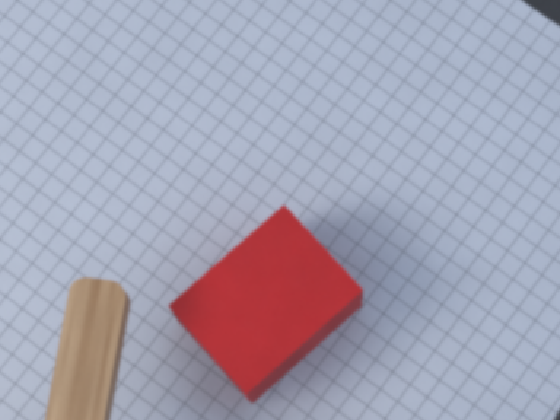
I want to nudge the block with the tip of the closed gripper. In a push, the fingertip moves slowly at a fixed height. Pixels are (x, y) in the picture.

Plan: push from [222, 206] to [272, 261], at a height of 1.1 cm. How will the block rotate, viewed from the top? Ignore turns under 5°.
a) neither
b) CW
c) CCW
b
